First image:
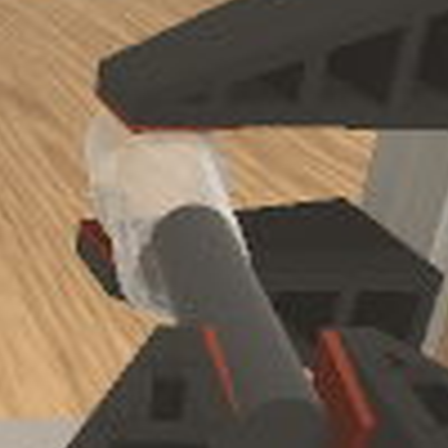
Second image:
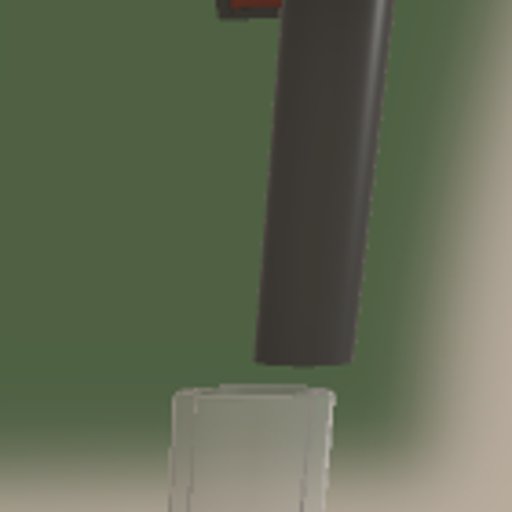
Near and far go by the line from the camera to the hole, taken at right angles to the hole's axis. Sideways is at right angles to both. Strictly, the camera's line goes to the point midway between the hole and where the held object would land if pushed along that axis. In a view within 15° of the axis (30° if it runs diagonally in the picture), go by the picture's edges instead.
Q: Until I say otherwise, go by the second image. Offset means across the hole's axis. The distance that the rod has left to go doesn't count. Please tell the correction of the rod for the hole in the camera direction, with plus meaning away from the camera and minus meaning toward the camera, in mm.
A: -1.7 mm
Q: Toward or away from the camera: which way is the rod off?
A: Away from the camera
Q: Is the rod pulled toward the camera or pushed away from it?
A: pushed
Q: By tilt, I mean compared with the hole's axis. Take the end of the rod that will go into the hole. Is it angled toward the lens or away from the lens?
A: Away from the lens
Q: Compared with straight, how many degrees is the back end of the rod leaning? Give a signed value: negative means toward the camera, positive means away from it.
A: -3°
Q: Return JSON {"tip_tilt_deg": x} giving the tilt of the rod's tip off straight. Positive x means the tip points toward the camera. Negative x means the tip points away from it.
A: {"tip_tilt_deg": -3}
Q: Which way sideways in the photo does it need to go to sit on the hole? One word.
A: left
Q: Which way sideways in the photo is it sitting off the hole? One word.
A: right
